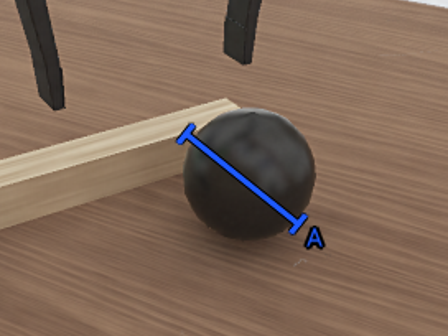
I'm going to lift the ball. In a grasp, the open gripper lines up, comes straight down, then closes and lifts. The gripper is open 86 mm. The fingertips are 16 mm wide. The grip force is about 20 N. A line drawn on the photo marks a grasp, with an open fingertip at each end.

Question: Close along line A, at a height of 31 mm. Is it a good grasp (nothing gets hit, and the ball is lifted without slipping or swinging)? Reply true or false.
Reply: true
